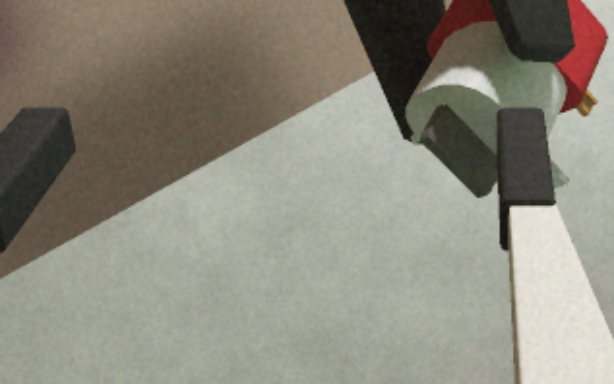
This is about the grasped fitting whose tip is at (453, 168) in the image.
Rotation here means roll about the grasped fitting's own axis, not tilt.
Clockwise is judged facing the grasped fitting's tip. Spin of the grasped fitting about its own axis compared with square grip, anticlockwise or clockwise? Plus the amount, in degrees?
Clockwise, 11°

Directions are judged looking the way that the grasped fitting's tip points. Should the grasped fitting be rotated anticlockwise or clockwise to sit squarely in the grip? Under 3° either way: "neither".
Clockwise
